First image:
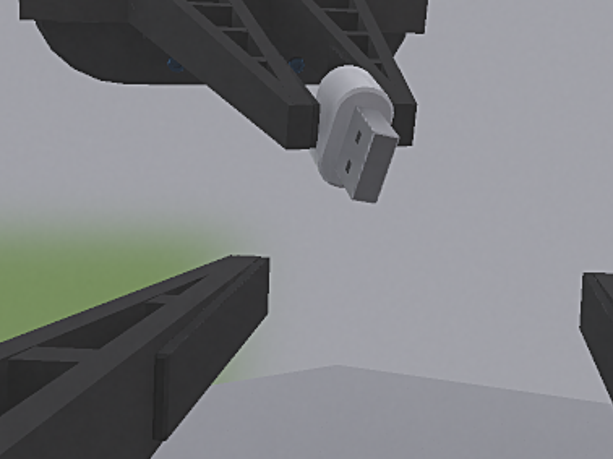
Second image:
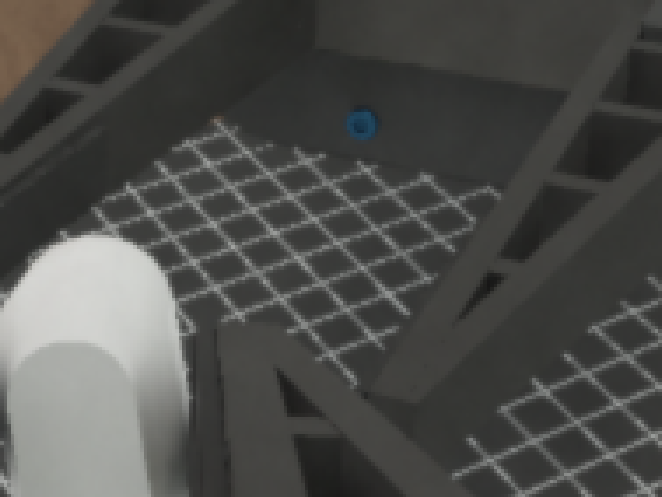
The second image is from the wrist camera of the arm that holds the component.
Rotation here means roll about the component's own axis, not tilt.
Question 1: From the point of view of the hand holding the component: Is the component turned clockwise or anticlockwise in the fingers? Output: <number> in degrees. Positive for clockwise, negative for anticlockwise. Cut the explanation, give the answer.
-12
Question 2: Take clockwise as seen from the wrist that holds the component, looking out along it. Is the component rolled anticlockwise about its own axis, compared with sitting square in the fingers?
yes
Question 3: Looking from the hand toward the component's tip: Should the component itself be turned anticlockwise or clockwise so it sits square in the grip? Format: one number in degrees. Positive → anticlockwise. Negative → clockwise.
-12
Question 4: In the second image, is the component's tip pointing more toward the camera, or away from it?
away
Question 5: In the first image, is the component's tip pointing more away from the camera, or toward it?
toward
